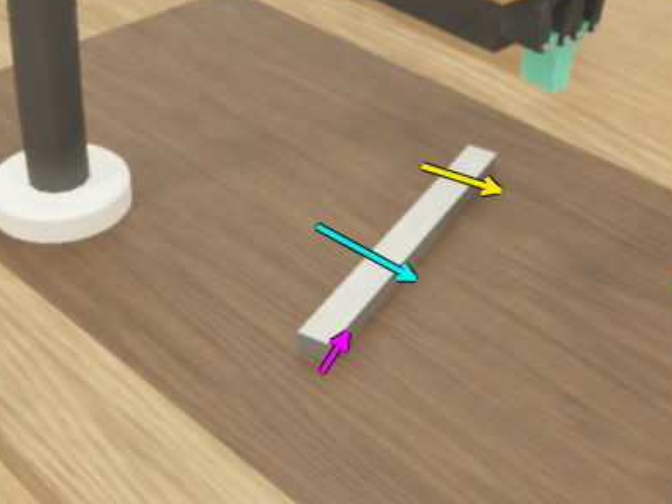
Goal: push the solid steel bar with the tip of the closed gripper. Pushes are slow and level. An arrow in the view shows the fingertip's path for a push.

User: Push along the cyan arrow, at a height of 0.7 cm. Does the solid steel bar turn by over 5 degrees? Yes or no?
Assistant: Yes
